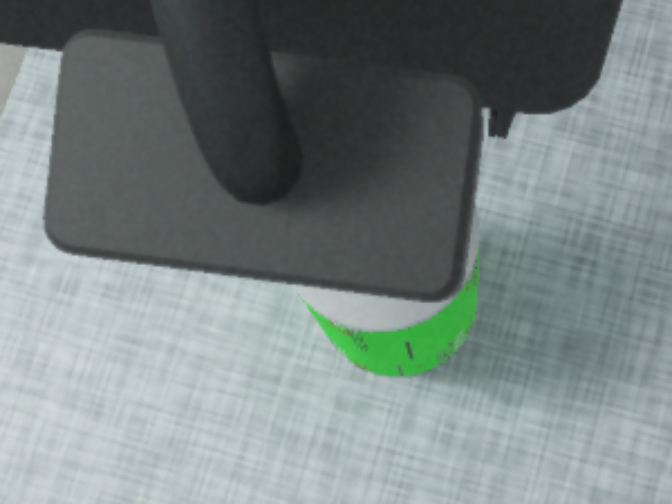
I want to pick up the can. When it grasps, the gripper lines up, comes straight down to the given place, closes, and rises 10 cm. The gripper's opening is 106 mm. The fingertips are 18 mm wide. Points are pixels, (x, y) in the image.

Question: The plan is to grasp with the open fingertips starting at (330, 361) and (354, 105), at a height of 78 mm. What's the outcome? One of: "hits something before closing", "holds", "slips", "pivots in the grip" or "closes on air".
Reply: holds
